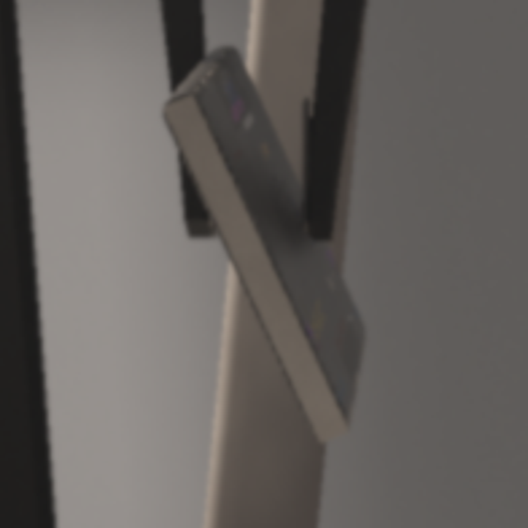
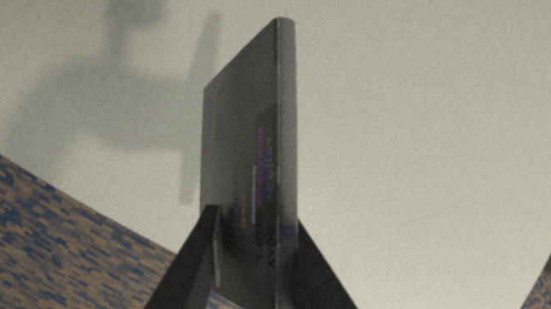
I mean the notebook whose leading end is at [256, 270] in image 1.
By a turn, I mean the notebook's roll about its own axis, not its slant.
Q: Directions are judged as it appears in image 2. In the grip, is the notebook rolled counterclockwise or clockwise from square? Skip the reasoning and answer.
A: Clockwise
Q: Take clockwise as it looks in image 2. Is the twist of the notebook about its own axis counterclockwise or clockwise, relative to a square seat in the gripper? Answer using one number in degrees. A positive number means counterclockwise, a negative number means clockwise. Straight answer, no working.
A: -24.4
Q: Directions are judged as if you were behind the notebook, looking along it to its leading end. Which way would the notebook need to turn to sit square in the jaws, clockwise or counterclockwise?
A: Counterclockwise
